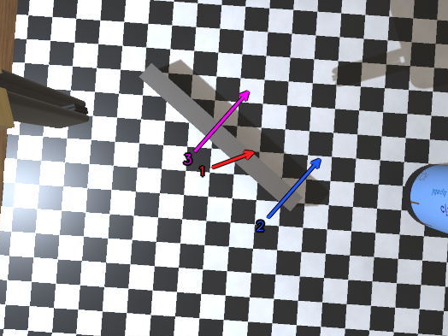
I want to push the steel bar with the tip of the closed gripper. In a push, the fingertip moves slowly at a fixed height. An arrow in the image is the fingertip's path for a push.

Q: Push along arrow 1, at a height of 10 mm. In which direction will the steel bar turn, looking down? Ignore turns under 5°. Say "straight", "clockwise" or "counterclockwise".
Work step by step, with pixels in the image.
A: The push goes from [213, 167] to [252, 152].
In the image, it goes mostly right.
The center of mass is at [220, 137].
The push's line passes below the center of mass.
Pushing right, below the center of mass, turns it counterclockwise.
Answer: counterclockwise
